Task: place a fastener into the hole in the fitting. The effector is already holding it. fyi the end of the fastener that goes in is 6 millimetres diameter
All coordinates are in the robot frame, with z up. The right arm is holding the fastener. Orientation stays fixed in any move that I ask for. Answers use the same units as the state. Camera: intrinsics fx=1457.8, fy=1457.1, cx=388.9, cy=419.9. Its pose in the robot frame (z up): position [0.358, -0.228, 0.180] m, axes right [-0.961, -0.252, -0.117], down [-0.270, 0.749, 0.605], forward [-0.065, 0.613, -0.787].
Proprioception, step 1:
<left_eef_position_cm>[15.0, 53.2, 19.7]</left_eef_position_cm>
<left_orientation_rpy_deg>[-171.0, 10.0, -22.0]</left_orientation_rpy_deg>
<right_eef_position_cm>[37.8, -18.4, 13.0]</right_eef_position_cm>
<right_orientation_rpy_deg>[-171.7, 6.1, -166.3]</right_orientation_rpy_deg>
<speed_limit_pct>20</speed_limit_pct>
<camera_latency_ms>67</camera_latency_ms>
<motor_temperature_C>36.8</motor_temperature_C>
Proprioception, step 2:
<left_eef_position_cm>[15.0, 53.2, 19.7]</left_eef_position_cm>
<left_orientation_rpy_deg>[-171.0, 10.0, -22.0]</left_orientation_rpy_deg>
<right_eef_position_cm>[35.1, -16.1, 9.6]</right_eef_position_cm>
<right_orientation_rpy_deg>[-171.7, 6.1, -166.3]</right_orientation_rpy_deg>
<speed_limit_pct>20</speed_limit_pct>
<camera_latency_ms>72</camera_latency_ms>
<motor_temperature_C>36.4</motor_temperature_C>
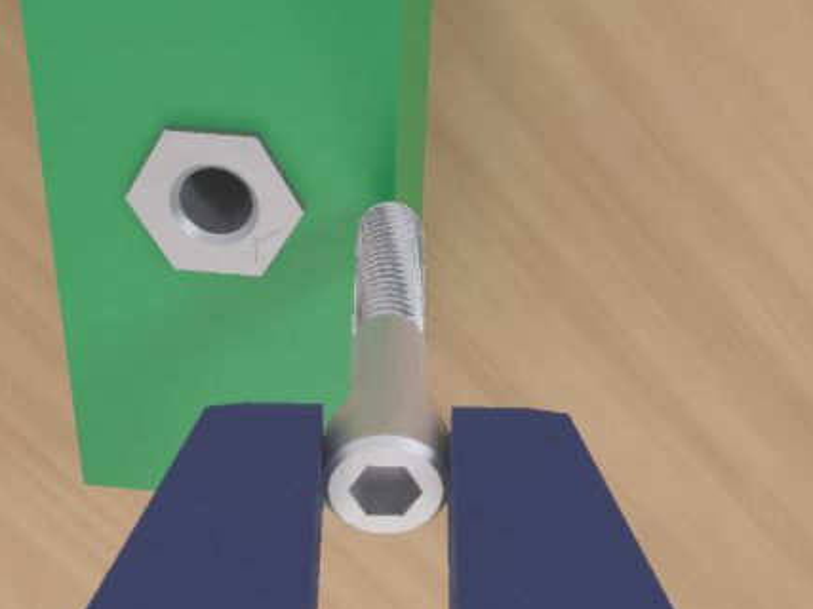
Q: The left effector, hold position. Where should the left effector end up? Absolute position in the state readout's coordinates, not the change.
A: [15.0, 53.2, 19.7]
